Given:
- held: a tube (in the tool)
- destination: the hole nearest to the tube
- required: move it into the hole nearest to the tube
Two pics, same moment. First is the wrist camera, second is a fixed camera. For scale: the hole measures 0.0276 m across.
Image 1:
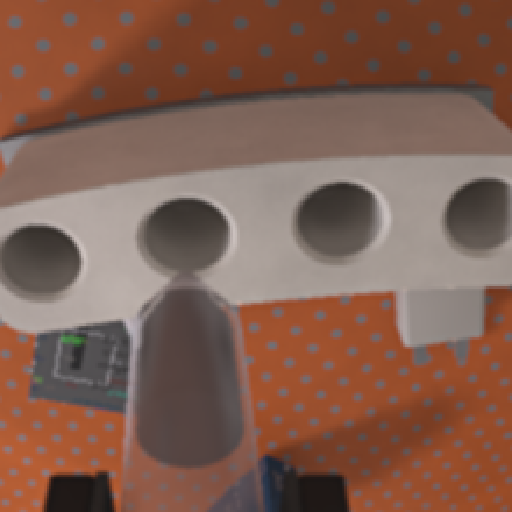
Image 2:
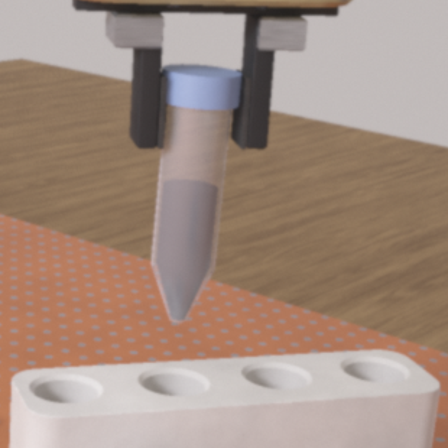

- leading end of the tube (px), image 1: x=185, y=281
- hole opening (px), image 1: x=187, y=239
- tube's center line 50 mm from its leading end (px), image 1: x=189, y=402
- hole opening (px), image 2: x=173, y=381
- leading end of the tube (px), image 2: x=177, y=320
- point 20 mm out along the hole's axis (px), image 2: x=177, y=338
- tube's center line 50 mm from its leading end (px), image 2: x=188, y=207
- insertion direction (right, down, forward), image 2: [-0.06, 0.95, 0.32]
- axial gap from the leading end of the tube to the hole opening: 28.0 mm
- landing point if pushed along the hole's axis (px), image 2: x=172, y=380
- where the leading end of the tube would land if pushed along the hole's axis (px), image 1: x=186, y=234

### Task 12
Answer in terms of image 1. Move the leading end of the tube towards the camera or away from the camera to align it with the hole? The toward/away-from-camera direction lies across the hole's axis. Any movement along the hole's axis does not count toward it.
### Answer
away
